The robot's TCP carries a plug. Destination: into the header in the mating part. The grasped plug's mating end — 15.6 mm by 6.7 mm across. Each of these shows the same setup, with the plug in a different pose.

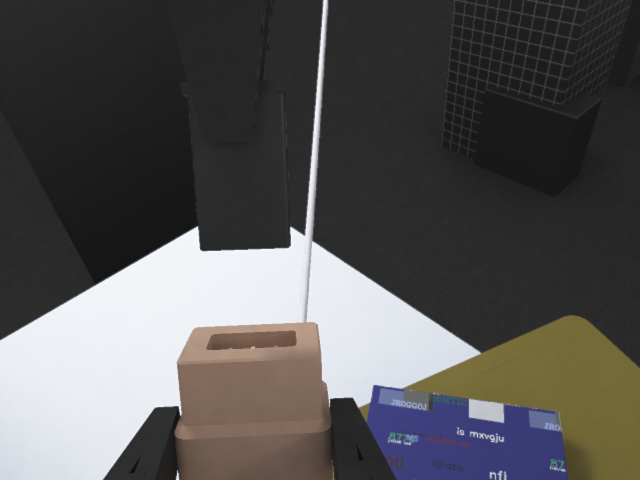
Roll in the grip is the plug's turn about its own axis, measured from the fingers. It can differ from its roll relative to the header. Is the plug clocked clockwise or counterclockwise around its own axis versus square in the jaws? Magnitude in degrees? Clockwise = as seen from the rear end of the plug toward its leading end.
0.0 degrees
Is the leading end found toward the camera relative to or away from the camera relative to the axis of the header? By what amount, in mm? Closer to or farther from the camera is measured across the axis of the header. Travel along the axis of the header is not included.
0.0 mm
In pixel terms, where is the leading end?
(246, 245)
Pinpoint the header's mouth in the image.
(252, 340)
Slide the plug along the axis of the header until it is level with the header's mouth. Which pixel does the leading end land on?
(252, 340)

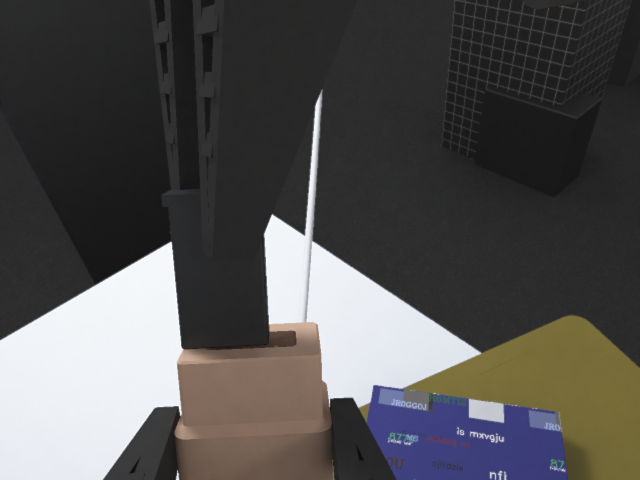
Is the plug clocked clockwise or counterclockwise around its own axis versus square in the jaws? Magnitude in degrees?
clockwise, 27.2 degrees
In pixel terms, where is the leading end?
(227, 340)
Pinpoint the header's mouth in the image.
(252, 340)
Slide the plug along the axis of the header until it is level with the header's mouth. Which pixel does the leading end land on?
(227, 341)

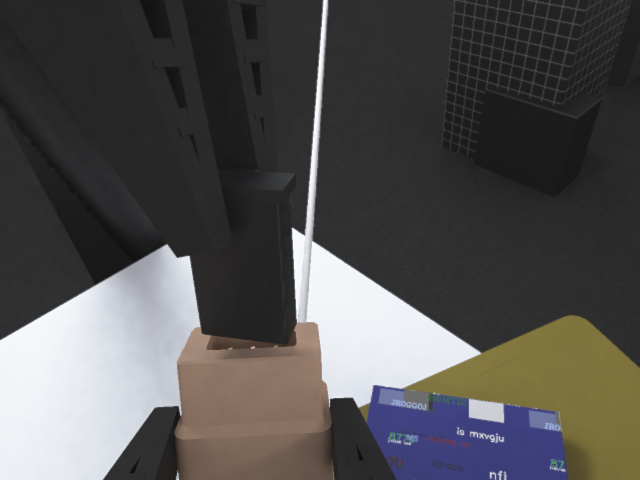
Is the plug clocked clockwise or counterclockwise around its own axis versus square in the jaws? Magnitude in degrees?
counterclockwise, 12.2 degrees
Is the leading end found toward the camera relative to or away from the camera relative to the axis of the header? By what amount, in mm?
toward, 4.6 mm
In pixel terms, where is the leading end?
(249, 328)
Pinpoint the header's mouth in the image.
(252, 340)
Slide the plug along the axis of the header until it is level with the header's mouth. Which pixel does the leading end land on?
(251, 350)

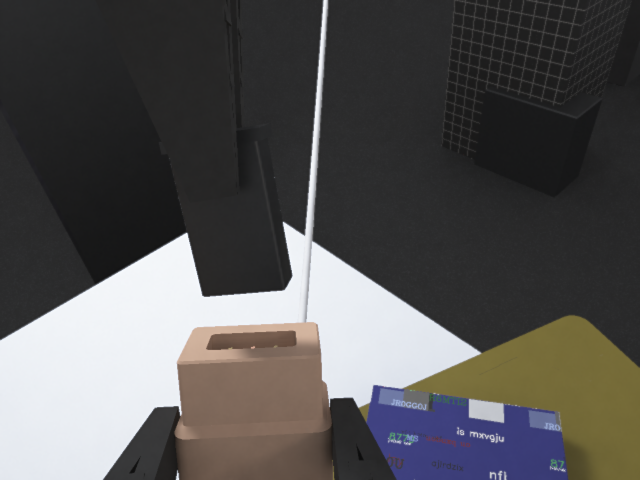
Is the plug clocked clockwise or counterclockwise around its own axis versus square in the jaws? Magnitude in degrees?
clockwise, 12.4 degrees
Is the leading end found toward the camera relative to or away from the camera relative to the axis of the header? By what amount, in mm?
away, 0.1 mm
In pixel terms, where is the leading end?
(248, 287)
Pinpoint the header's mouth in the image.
(252, 340)
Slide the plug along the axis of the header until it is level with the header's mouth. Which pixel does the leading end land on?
(251, 339)

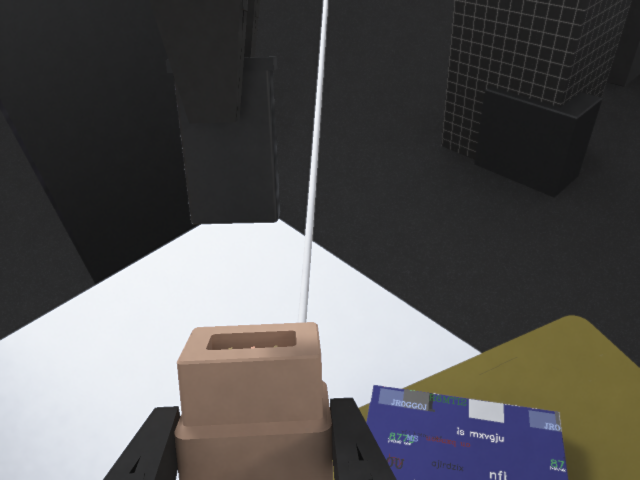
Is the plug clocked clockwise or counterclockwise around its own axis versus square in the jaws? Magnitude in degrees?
0.0 degrees
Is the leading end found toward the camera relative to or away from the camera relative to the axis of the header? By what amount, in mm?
away, 4.6 mm
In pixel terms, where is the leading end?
(237, 218)
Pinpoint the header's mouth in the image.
(252, 340)
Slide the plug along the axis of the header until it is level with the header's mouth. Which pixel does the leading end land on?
(244, 331)

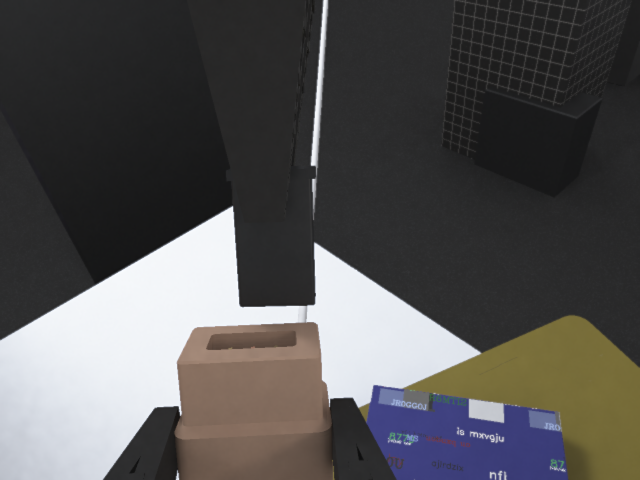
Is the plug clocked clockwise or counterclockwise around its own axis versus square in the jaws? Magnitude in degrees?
counterclockwise, 0.1 degrees
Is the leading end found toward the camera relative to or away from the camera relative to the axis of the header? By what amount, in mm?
away, 12.7 mm
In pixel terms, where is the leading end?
(278, 301)
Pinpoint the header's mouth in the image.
(252, 340)
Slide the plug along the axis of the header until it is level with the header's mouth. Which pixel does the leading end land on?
(279, 313)

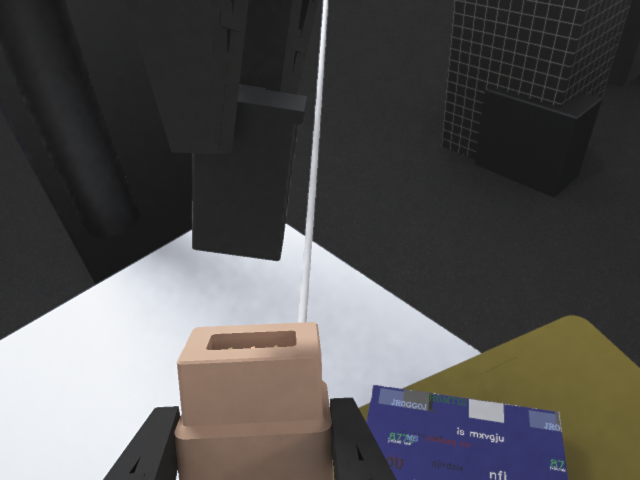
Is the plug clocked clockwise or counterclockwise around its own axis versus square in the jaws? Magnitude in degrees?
counterclockwise, 25.1 degrees
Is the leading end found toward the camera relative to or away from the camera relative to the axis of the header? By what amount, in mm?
away, 1.6 mm
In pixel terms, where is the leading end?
(238, 246)
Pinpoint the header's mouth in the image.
(252, 340)
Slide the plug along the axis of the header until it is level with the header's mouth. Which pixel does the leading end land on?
(244, 337)

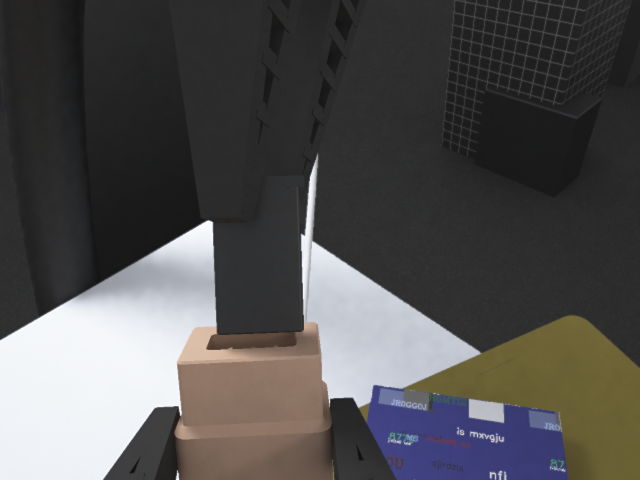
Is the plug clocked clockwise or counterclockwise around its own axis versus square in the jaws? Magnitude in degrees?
counterclockwise, 24.5 degrees
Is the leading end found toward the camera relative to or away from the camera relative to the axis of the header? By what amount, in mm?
toward, 0.4 mm
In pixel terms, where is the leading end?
(261, 329)
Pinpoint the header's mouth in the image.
(252, 340)
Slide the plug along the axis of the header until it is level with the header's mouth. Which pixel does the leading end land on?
(262, 340)
